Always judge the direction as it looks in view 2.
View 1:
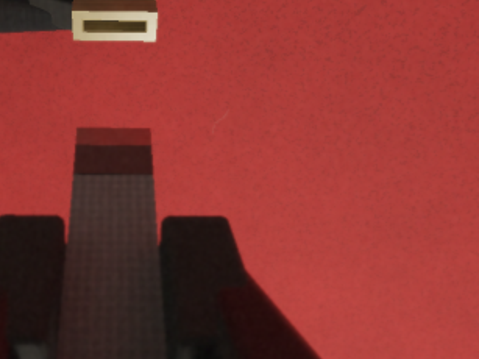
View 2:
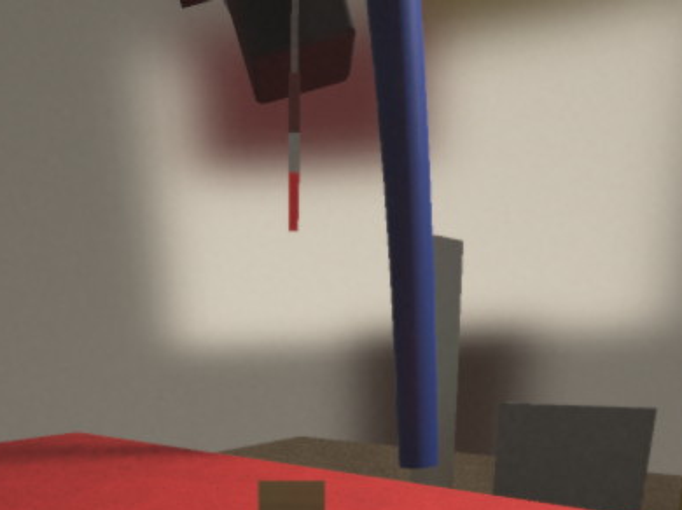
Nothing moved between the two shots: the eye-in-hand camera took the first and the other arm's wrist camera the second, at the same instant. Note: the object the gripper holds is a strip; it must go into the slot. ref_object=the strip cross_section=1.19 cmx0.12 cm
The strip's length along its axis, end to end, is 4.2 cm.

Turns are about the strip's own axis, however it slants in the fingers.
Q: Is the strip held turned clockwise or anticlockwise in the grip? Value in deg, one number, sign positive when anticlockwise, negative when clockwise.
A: 0.0
